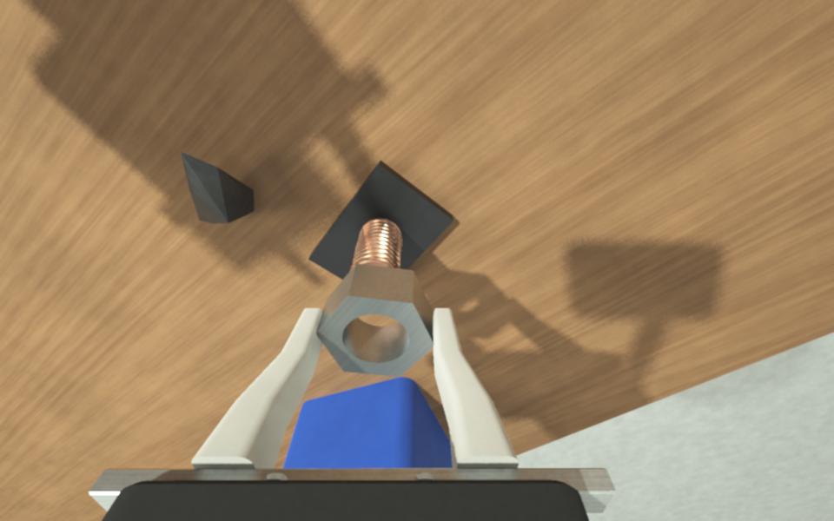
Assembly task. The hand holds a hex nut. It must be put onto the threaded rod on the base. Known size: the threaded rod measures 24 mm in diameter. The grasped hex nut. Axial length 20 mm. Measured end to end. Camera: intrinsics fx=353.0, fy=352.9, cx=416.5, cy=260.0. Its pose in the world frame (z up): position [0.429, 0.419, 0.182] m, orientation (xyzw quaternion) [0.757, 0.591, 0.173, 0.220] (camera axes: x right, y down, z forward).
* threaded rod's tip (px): (373, 281)
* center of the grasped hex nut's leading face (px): (380, 304)
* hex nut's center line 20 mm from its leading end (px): (375, 339)
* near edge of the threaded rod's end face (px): (376, 262)
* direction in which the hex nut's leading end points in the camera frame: [0.00, -0.54, 0.84]
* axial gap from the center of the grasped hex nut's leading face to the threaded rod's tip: 16.3 mm
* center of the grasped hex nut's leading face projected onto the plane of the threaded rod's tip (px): (383, 281)

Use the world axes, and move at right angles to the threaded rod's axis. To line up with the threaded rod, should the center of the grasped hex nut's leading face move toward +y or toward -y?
-y

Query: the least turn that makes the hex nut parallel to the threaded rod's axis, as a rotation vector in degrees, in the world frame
[0, 0, 0]

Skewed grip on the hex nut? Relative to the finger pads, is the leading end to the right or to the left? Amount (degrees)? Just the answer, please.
0°

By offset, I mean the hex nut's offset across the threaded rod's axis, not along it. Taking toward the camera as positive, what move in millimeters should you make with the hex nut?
-1.0 mm

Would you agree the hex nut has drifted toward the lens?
Yes

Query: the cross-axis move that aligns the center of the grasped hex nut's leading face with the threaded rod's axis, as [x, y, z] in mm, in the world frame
[-0.9, -4.6, 0.0]

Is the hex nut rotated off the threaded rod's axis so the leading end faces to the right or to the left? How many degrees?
0°

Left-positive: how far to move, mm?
4.6 mm

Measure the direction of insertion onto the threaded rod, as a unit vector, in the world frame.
[0.00, 0.00, -1.00]
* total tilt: 0°
